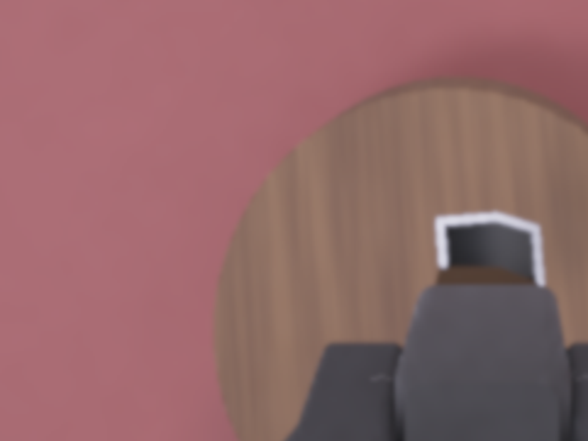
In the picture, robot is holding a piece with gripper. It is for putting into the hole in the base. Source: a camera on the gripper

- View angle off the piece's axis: 12.2°
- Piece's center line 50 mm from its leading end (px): (483, 427)
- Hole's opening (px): (491, 267)
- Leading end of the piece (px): (488, 318)
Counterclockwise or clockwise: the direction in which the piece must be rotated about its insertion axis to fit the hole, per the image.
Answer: counterclockwise
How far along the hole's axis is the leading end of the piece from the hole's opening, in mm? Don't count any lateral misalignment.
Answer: Unclear from nearly end-on: probably 12 to 37 mm. A look from the side would help.
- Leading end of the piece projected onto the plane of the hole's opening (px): (491, 272)
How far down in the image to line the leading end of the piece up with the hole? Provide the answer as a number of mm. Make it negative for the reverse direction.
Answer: -0.7
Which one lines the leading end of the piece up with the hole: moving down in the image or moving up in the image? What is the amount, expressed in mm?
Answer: Up, 0.7 mm
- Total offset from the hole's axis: 0.7 mm
